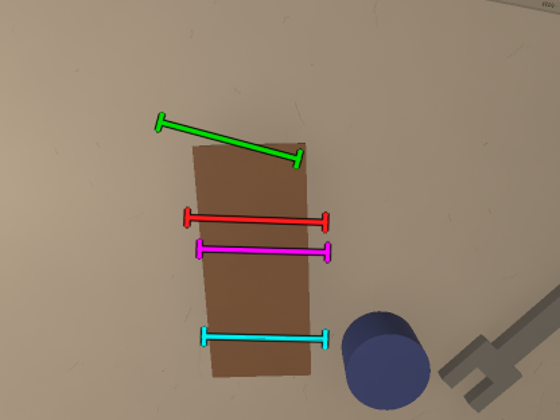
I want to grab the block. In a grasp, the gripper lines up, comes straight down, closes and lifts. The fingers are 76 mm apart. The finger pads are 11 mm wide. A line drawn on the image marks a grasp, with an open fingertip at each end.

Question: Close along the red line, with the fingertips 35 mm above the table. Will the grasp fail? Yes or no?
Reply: No
